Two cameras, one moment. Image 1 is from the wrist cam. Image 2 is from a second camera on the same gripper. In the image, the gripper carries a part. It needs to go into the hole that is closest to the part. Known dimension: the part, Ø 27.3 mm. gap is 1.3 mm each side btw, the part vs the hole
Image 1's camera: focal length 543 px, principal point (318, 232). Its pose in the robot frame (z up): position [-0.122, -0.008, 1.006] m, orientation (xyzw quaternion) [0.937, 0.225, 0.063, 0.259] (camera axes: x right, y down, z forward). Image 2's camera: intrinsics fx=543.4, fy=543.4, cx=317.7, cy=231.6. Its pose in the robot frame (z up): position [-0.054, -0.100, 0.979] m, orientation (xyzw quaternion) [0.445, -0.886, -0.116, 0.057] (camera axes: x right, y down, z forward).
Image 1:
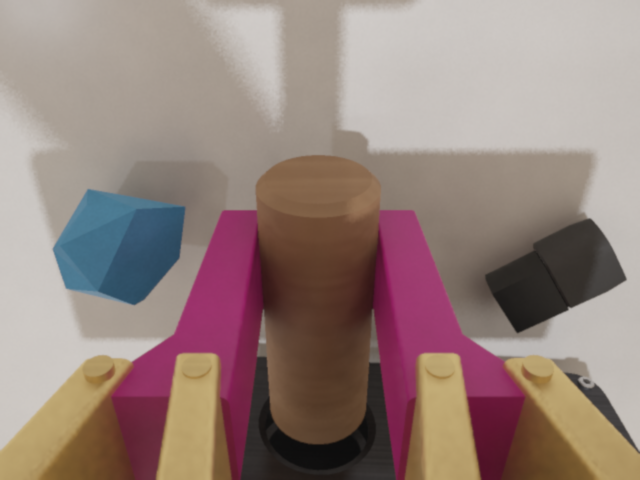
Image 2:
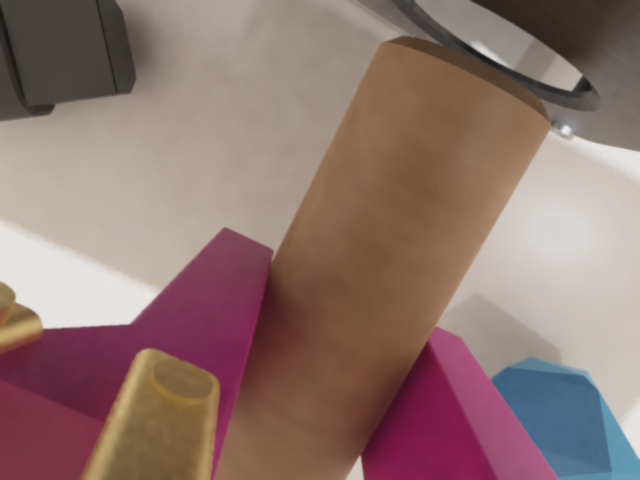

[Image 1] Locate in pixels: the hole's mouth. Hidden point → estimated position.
(317, 422)
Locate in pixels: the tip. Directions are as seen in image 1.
(318, 407)
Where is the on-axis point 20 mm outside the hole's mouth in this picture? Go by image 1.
(322, 372)
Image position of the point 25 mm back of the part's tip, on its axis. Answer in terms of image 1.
(318, 344)
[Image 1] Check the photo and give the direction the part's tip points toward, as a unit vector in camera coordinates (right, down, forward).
[0.00, 0.85, 0.53]
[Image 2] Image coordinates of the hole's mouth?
(488, 48)
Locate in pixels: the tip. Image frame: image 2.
(469, 74)
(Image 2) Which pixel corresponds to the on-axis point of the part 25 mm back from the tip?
(388, 225)
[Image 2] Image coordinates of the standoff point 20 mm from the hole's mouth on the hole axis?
(410, 171)
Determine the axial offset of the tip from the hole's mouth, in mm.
3.9
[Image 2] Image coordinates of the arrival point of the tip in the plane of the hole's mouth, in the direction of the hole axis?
(485, 49)
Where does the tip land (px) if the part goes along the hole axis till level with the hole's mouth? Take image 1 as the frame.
(317, 416)
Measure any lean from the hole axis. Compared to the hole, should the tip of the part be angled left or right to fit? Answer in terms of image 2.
Right.
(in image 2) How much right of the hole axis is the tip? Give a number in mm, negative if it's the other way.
-0.3
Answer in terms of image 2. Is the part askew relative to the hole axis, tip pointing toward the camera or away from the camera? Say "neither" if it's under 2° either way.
neither
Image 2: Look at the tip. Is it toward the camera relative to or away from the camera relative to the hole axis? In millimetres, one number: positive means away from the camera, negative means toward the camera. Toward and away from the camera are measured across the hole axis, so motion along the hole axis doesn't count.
+1.8
